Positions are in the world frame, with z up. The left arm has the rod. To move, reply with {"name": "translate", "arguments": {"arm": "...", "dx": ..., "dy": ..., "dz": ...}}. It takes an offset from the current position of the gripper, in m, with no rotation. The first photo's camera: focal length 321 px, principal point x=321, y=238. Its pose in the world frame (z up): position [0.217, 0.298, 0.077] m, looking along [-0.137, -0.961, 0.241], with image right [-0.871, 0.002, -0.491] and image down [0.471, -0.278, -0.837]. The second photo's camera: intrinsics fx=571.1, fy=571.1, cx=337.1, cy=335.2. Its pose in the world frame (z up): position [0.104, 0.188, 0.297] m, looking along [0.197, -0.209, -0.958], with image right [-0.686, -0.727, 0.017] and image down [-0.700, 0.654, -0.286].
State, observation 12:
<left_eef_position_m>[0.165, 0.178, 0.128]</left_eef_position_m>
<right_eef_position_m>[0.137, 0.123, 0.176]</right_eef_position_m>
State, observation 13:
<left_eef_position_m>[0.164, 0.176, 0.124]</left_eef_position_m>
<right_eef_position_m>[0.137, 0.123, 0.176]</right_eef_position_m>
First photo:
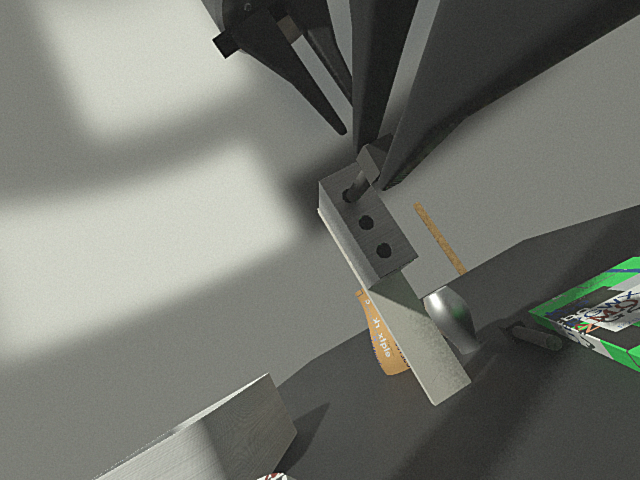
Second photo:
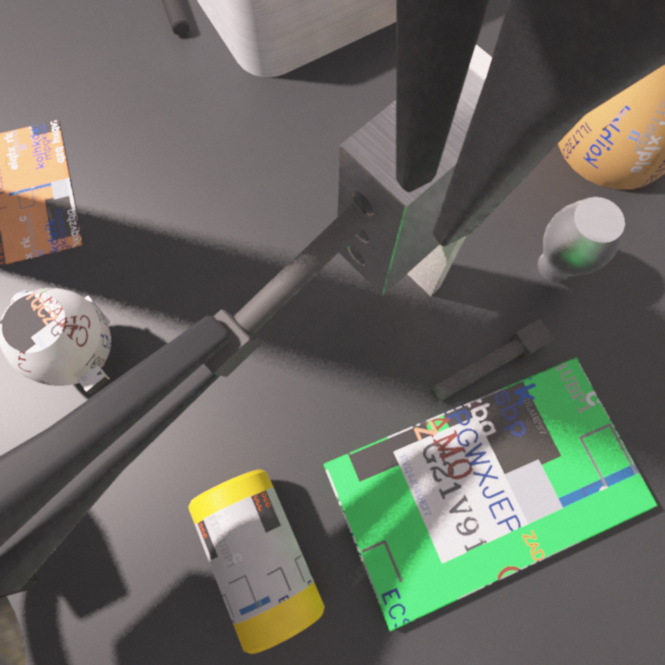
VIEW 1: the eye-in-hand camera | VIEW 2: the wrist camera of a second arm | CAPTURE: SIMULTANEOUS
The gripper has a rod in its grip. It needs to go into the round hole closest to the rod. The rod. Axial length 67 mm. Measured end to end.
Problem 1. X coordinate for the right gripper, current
0.137 m
